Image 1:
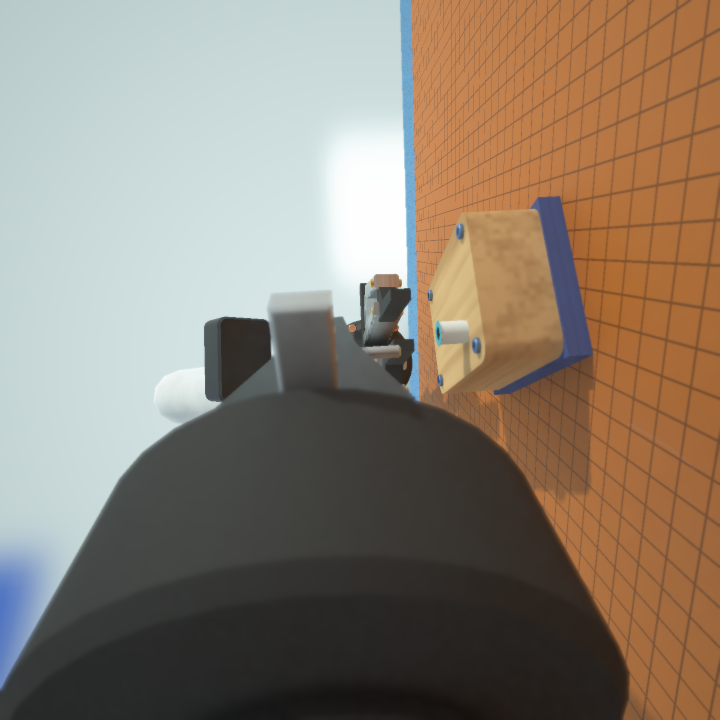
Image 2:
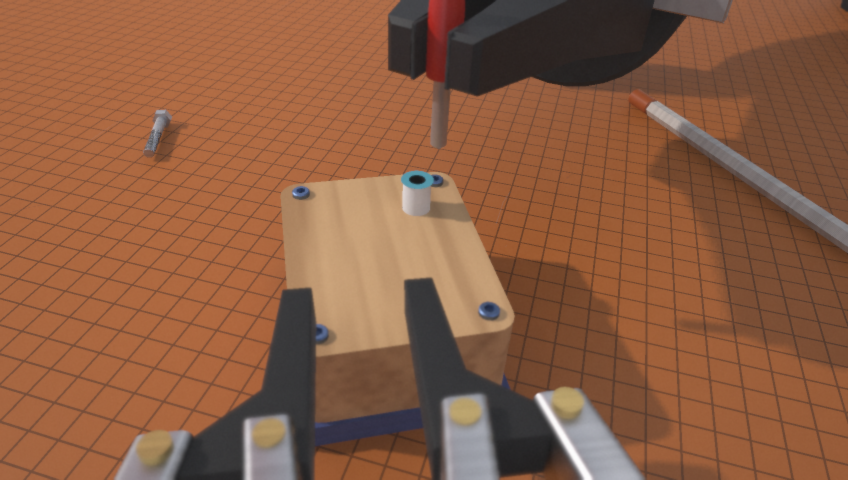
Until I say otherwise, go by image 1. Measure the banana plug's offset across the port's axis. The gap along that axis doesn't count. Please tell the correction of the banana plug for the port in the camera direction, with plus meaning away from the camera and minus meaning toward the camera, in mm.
-3 mm
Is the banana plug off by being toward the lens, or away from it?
Away from the lens, 3 mm.
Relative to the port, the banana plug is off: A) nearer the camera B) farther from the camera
B
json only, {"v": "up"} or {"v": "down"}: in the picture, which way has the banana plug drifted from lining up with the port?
{"v": "down"}
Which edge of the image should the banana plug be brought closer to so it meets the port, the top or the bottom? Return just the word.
top
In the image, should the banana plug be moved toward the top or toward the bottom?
Top
